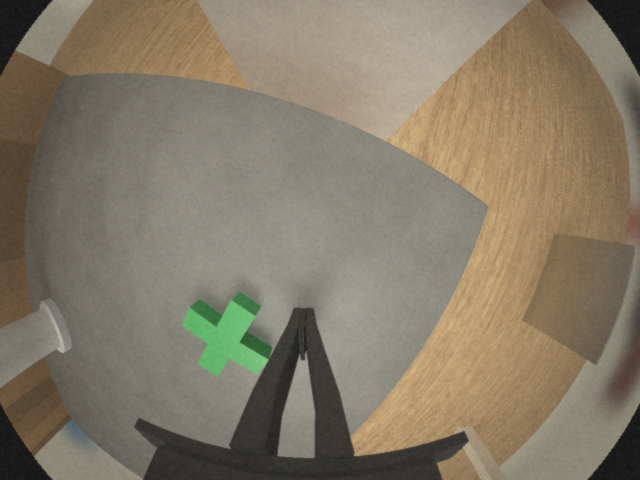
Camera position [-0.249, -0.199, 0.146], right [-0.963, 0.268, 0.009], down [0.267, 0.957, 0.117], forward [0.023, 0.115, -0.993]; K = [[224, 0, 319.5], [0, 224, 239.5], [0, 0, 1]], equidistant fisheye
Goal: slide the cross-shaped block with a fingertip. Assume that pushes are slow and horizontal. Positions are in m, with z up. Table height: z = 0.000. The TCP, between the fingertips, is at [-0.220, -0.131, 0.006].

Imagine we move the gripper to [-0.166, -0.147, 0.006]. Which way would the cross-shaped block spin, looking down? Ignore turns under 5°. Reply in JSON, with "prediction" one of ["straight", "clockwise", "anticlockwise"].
{"prediction": "anticlockwise"}
